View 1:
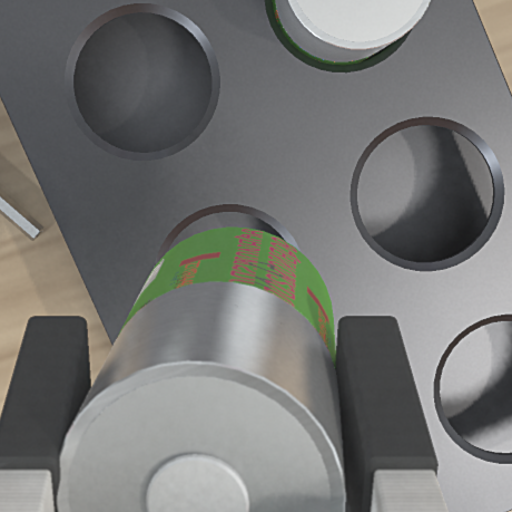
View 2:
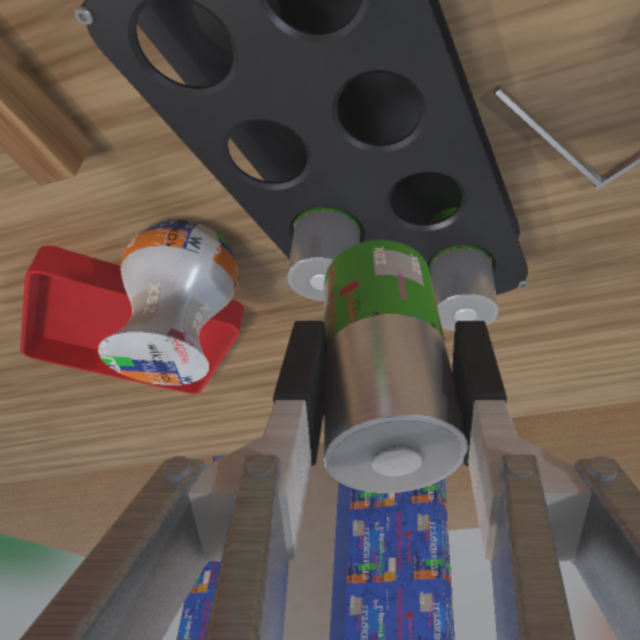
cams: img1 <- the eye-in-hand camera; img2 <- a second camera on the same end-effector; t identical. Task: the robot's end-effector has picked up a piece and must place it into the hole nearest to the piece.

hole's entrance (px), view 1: (229, 280)
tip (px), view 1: (235, 321)
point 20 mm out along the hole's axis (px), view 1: (231, 291)
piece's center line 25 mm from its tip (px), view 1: (223, 377)
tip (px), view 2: (377, 281)
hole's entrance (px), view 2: (379, 114)
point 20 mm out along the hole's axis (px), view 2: (378, 145)
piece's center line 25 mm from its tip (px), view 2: (384, 341)
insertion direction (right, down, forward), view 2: [0.00, -0.79, 0.62]
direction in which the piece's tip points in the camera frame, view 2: [-0.09, -0.66, 0.74]
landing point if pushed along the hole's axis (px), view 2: (380, 120)
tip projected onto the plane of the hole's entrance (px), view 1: (228, 268)
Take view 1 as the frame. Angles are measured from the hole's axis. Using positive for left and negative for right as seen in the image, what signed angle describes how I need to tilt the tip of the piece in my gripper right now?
5°
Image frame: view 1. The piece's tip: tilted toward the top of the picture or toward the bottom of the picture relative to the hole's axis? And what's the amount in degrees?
10° up
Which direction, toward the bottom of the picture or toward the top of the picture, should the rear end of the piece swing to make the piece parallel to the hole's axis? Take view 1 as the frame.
up
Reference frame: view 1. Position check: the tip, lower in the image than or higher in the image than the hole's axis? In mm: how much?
3.2 mm higher
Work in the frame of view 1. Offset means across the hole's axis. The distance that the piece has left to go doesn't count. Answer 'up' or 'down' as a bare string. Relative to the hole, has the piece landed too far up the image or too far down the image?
up
